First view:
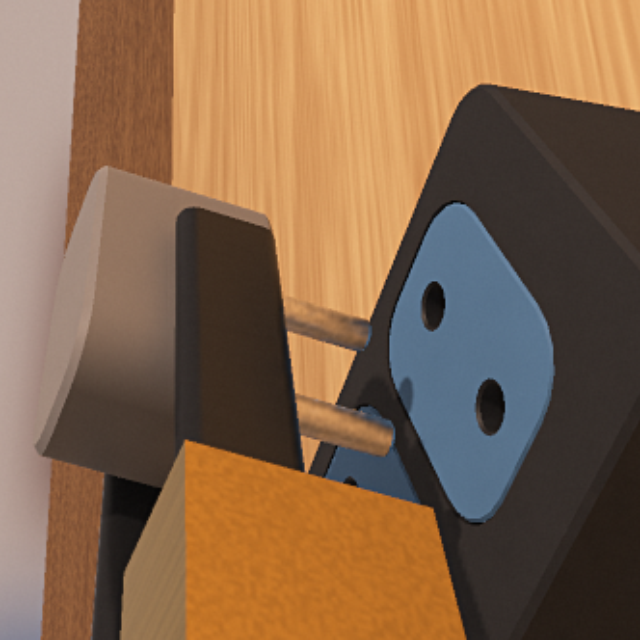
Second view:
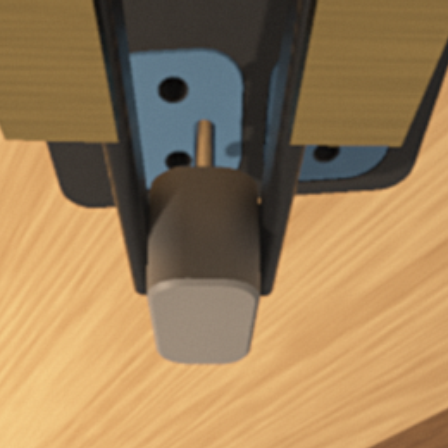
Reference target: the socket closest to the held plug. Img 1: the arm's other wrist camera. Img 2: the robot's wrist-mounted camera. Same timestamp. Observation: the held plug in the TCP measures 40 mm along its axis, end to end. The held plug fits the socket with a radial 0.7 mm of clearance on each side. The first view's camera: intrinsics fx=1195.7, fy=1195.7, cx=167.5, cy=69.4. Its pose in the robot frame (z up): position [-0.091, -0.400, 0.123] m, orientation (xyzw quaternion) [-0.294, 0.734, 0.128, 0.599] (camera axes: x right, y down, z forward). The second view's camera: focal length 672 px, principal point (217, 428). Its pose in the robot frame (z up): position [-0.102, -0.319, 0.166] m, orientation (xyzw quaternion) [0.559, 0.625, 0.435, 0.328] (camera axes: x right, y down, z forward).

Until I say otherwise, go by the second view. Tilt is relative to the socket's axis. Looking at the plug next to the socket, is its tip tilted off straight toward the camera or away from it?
Its tip is tilted off toward the camera.
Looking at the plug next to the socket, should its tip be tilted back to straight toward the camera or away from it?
Its tip should be tilted back away from the camera.
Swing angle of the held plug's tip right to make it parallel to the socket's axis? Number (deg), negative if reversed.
-5
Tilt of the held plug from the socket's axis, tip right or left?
right
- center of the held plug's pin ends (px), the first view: (376, 385)
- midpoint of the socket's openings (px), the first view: (459, 353)
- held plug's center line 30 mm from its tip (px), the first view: (145, 318)
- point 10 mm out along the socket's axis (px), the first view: (386, 345)
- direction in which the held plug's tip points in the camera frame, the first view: [0.94, 0.30, 0.13]
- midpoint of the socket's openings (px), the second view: (176, 128)
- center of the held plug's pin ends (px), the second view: (204, 156)
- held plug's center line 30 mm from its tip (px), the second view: (203, 285)
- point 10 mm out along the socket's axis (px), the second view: (178, 162)
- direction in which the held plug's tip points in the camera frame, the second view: [0.00, -0.97, 0.25]
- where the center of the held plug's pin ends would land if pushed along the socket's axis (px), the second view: (201, 123)
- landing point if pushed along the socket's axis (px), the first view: (446, 392)
